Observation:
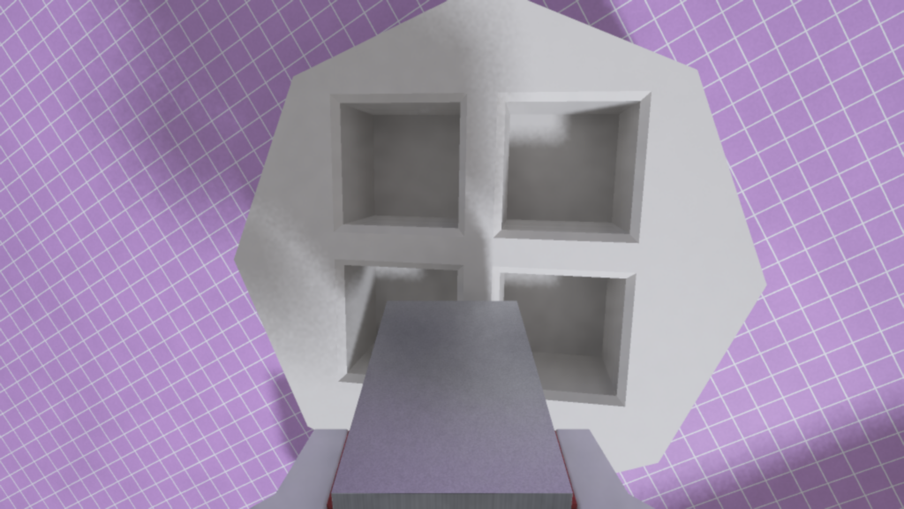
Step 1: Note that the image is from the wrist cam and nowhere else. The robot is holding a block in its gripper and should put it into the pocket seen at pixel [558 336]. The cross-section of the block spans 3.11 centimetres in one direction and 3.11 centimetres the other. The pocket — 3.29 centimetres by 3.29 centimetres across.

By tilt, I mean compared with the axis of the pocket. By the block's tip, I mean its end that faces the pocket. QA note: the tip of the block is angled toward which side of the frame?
Left
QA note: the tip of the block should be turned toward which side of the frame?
Right
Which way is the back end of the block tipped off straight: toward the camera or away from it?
The back end is tipped away from the camera.
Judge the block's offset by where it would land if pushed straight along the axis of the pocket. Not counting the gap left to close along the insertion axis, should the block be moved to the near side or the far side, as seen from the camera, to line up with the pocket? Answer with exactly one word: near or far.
near
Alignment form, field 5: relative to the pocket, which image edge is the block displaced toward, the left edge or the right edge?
Left edge
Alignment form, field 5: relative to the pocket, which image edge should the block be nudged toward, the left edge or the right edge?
Right edge
